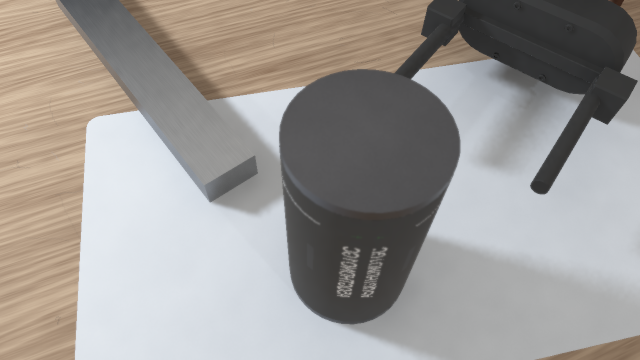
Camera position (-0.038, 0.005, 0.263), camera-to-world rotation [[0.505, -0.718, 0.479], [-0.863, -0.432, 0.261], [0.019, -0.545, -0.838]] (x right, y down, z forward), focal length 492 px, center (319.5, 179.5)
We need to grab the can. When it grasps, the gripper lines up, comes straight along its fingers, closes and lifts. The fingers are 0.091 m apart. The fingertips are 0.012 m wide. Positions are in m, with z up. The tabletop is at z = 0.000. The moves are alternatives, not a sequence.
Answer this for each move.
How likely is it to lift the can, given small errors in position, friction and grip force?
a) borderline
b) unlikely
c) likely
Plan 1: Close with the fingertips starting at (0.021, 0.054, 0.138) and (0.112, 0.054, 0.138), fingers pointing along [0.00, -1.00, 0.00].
b
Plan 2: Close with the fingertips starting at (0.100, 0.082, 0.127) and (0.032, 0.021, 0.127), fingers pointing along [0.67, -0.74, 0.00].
b
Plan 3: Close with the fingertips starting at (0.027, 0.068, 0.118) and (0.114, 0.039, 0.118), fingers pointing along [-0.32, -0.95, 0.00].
a
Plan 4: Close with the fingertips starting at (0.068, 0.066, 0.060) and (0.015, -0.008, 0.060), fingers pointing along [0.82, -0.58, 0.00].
b
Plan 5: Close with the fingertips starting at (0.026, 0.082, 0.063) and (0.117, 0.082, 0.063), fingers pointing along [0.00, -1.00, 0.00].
b
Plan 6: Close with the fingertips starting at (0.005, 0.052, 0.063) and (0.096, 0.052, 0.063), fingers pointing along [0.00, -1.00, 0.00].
b
